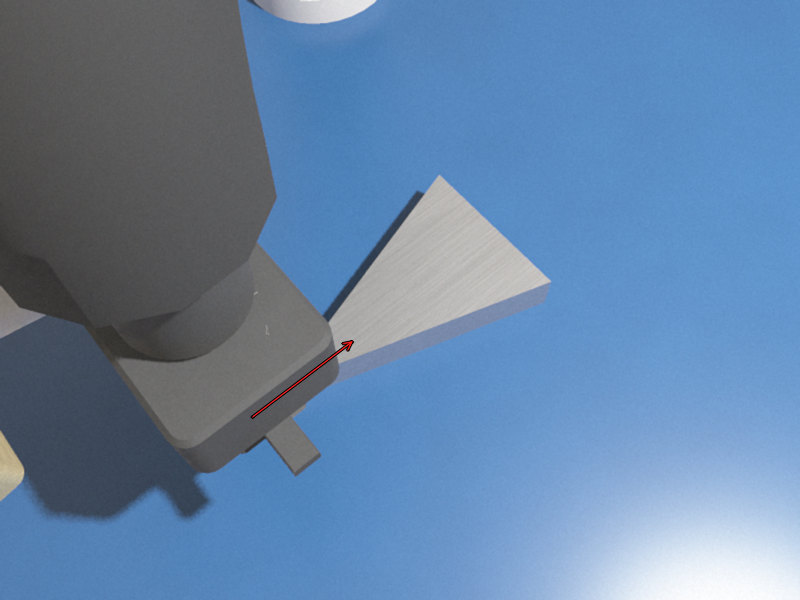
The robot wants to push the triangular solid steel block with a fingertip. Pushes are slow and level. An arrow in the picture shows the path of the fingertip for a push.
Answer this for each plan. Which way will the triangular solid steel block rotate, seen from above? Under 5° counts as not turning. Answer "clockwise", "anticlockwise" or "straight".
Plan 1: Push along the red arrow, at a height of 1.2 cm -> straight
